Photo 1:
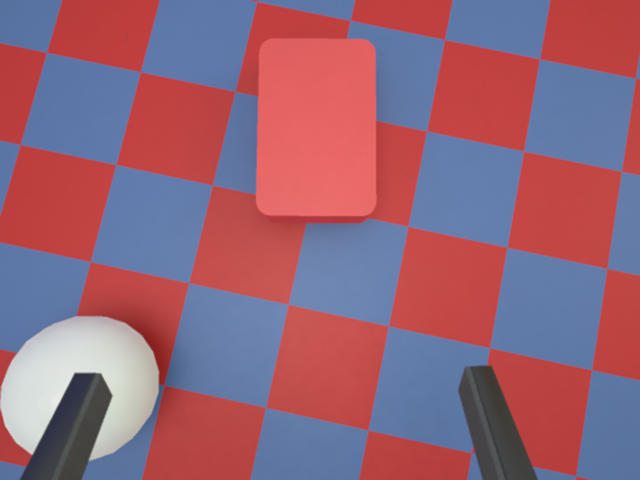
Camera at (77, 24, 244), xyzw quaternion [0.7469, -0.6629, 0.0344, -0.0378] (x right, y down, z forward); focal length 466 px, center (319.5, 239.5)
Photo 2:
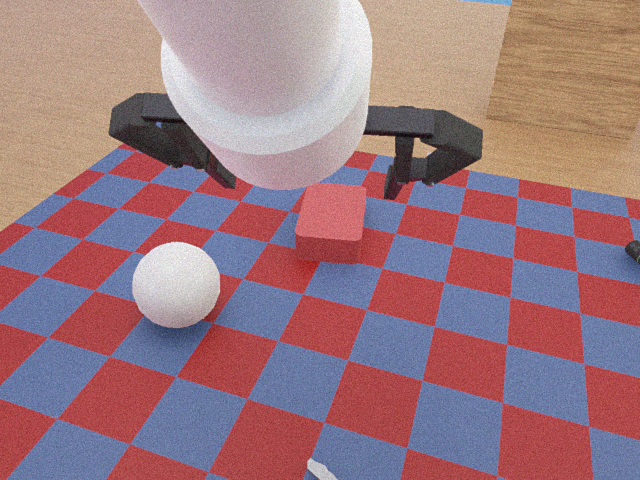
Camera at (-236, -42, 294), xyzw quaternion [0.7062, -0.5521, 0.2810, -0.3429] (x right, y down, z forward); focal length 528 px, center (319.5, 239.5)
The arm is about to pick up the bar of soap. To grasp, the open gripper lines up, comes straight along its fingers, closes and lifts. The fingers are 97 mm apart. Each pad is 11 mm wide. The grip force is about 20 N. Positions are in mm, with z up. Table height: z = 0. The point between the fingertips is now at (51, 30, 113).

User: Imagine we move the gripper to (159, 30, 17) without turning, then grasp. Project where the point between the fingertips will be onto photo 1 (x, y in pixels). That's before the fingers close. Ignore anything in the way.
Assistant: (325, 123)

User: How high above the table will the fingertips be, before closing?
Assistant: 17 mm

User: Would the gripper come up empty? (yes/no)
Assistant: no

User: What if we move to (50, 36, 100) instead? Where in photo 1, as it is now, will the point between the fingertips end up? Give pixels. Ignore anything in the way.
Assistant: (267, 371)

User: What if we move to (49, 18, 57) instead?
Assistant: (326, 361)

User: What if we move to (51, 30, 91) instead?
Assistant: (289, 367)

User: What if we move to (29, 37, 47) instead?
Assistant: (272, 400)
